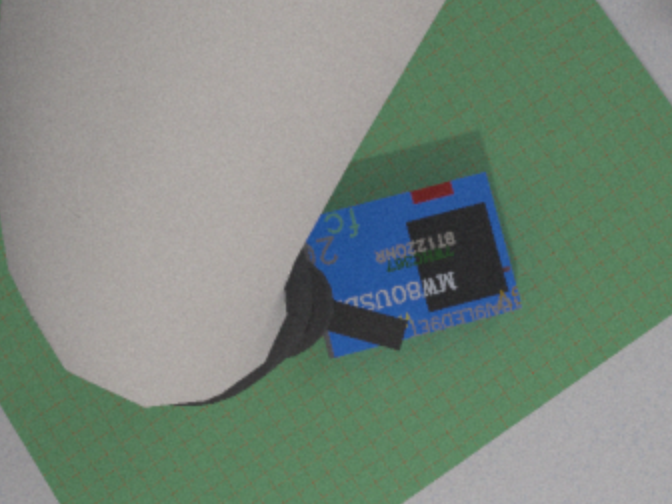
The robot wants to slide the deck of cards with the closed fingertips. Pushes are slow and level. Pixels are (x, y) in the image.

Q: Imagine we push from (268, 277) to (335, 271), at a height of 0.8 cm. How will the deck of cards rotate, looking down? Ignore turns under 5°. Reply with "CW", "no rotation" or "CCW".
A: no rotation

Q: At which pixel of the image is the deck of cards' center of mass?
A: (408, 264)

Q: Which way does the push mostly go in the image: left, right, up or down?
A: right
